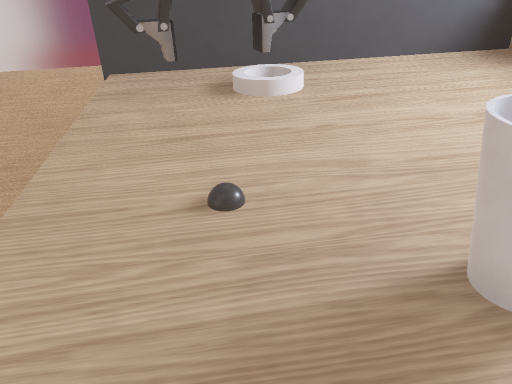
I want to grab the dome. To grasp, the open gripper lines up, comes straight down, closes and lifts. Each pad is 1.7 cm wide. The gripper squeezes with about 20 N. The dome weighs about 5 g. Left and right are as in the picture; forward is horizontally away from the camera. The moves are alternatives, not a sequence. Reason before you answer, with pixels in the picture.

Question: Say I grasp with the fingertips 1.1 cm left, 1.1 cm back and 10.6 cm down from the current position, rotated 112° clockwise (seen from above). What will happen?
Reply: Open fingertips: (207, 211) and (218, 176)
Their height above the table: 1.0 cm
Way in: clear.
The fingers overlap it by 0.6 cm from their tips.
They meet a corner or a slope.
That's too steep for friction to hold.
Answer: It slips out of the fingers as they lift.

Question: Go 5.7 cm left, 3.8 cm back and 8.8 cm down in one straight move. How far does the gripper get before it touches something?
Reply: Path of the gripper's tip: (217, 54) to (146, 191)
Height above the table: 11.6 cm to 2.8 cm
Nothing is in the way.
Answer: All the way
